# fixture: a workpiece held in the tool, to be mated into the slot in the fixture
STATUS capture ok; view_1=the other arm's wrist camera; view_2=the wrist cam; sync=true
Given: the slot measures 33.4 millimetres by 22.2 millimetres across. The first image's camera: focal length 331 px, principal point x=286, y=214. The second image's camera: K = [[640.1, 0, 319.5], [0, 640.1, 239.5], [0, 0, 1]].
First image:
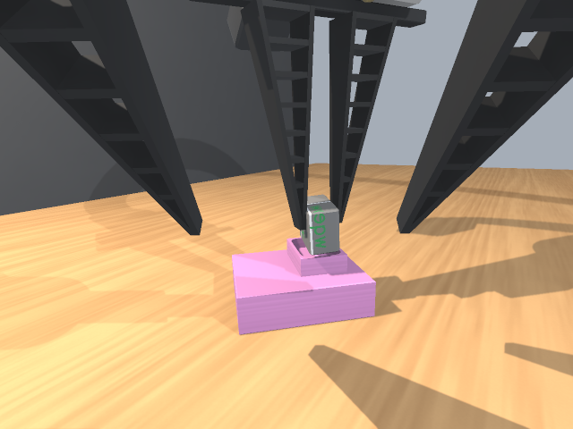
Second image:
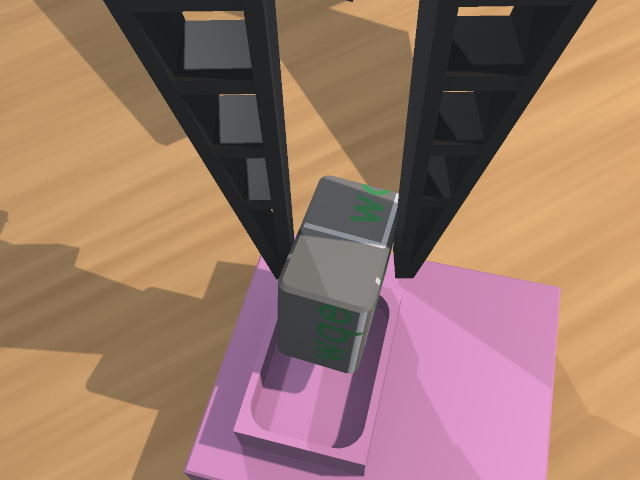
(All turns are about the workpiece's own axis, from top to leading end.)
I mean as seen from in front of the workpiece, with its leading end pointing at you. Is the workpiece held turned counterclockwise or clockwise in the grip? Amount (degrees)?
counterclockwise, 16 degrees

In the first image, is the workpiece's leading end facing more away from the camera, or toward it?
away
